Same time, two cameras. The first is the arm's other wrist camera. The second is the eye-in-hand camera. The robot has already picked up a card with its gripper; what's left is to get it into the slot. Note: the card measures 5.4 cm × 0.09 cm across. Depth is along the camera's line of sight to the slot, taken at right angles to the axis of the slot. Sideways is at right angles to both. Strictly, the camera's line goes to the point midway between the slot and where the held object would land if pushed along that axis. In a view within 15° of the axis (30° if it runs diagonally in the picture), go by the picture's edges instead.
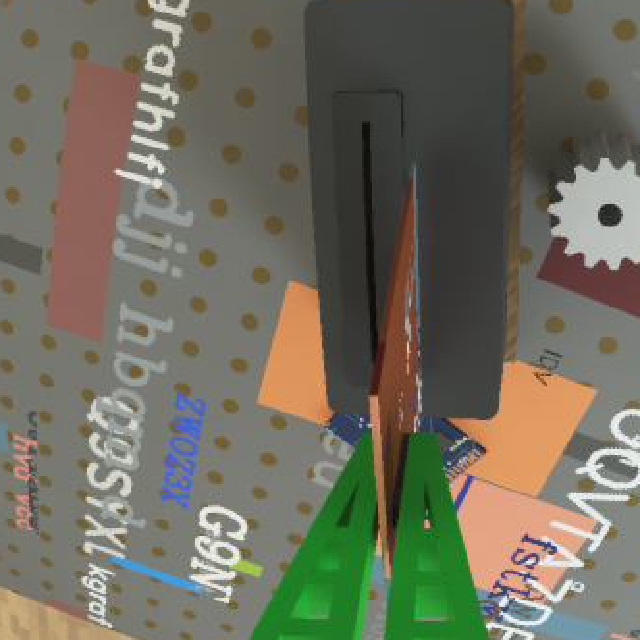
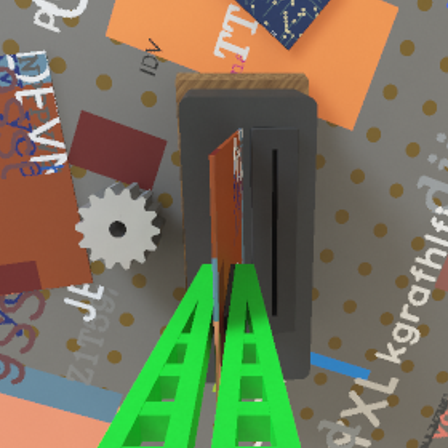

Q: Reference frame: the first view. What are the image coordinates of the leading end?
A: (416, 285)

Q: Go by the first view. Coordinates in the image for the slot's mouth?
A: (370, 248)

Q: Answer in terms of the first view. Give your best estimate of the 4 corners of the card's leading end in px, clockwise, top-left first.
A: (411, 169), (416, 169), (421, 387), (417, 387)

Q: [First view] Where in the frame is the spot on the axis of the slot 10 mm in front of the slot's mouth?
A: (360, 264)

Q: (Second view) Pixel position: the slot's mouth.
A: (274, 237)

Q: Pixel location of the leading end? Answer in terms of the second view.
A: (241, 220)

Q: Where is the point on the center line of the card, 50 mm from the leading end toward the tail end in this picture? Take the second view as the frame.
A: (230, 263)

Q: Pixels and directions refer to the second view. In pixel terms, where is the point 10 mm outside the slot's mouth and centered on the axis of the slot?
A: (277, 247)

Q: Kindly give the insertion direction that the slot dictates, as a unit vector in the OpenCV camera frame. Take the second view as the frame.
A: [-0.09, -0.35, 0.93]

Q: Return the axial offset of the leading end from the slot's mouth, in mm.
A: 3.4 mm

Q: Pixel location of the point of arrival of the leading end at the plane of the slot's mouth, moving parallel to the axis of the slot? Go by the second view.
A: (241, 217)

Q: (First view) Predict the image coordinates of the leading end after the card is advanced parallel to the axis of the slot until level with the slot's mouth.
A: (419, 279)

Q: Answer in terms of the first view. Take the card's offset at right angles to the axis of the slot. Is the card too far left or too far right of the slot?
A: right

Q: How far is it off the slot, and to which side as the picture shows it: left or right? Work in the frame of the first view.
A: 12.3 mm to the right

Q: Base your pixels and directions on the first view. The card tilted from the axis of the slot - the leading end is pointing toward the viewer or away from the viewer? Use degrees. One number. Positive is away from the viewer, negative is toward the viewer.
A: -2

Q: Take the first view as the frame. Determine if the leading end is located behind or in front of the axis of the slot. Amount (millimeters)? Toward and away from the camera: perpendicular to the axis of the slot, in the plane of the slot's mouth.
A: behind, 1.4 mm

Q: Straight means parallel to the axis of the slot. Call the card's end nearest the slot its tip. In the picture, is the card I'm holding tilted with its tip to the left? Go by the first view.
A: Yes

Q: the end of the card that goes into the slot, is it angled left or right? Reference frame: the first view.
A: left
